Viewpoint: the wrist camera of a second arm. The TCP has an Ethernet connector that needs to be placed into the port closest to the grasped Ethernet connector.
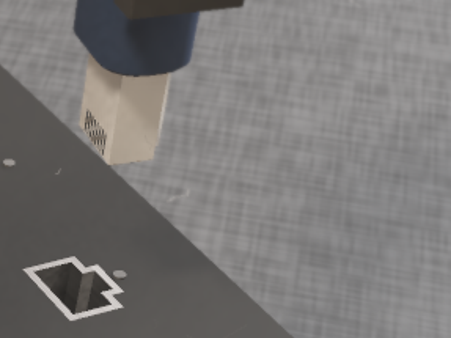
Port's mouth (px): (72, 288)
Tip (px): (115, 143)
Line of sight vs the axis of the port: 55 degrees
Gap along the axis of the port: 24 mm
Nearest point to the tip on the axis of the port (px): (99, 149)
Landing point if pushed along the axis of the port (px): (87, 282)

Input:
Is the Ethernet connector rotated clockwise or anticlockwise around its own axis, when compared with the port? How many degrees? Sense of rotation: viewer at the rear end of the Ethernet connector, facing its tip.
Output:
Clockwise, 11 degrees

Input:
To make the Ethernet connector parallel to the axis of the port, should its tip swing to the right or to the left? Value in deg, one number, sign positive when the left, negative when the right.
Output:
+2

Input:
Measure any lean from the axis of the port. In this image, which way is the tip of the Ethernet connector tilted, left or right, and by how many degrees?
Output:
Right, 2 degrees

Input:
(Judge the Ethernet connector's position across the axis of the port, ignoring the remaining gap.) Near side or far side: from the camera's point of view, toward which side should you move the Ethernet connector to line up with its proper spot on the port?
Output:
Near side

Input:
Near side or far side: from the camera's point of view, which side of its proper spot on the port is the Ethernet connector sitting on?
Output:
Far side
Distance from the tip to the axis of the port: 3 mm
